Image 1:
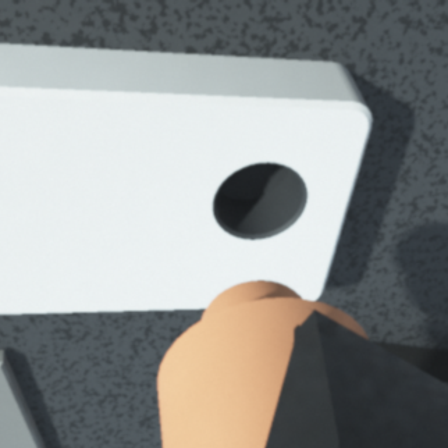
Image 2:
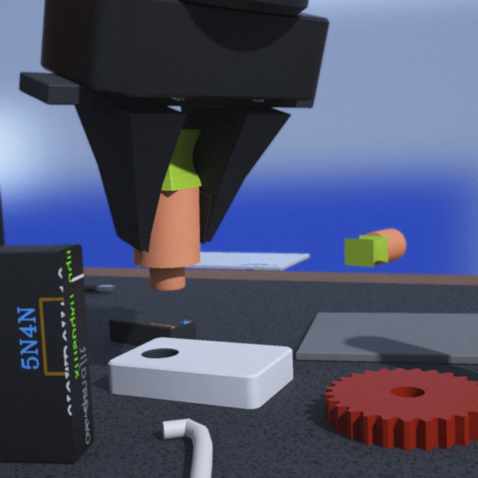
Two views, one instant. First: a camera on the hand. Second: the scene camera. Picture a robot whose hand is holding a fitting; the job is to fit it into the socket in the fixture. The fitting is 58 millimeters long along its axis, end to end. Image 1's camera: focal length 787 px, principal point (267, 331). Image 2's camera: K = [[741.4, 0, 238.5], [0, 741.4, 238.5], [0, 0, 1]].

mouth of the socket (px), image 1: (260, 202)
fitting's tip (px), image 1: (254, 317)
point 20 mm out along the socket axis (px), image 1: (289, 295)
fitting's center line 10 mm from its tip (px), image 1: (267, 379)
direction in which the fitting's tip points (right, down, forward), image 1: [-0.16, -0.71, 0.68]
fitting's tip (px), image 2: (167, 286)
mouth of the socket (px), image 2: (160, 353)
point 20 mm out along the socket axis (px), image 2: (157, 302)
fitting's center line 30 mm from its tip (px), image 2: (165, 207)
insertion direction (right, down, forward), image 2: [0.04, 0.99, 0.12]
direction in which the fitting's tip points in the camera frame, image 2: [0.01, 0.99, 0.15]
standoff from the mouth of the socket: 26.8 mm
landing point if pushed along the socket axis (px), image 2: (171, 356)
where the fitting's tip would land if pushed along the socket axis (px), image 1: (219, 185)

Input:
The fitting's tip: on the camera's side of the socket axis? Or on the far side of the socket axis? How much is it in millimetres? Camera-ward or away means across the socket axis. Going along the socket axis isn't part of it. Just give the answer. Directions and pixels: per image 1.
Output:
camera's side, 5.2 mm

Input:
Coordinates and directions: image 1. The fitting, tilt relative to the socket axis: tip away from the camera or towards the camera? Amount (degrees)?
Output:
away, 2°

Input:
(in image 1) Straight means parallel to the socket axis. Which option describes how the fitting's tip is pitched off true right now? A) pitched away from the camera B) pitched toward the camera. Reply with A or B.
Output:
A

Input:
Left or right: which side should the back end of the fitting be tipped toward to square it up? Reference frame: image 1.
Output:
Right

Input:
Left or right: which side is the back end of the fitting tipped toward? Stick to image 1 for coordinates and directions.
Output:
Left

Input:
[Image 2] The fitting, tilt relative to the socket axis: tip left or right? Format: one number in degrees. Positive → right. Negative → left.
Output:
-2

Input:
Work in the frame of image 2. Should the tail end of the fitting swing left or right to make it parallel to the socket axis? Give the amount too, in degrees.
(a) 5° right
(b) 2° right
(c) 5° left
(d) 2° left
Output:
d
